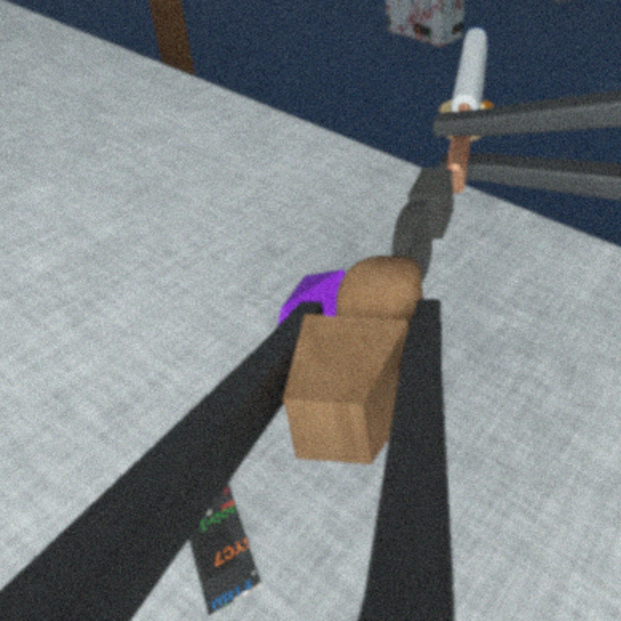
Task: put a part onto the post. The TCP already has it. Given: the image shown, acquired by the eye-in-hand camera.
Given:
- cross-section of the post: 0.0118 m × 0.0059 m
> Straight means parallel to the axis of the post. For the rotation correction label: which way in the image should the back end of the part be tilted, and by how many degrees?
Right, 7°

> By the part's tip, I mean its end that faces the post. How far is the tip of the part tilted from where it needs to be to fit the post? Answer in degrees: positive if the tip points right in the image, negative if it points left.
+7°

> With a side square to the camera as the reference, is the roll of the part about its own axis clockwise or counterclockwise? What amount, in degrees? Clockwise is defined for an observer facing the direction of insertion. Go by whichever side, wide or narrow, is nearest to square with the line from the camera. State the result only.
Counterclockwise, 24°

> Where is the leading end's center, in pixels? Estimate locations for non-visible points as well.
[438, 189]

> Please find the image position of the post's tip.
[455, 181]

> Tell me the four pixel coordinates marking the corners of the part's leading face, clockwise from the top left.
[421, 167], [452, 168], [454, 210], [424, 209]

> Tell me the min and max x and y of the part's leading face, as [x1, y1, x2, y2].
[421, 167, 454, 210]

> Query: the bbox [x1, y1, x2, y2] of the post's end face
[450, 170, 459, 192]

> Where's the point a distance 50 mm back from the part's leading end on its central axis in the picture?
[397, 278]

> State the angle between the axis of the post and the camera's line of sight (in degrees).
30°

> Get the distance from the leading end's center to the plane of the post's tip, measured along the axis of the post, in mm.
6 mm

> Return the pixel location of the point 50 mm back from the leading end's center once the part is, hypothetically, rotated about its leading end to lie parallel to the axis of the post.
[420, 281]

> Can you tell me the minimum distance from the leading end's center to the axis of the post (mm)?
5 mm
